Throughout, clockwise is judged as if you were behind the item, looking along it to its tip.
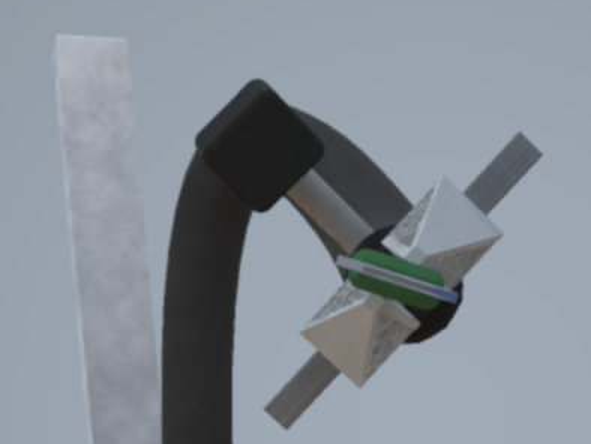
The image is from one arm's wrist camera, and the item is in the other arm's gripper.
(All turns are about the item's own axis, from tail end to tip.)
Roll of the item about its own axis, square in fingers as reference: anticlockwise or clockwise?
Clockwise
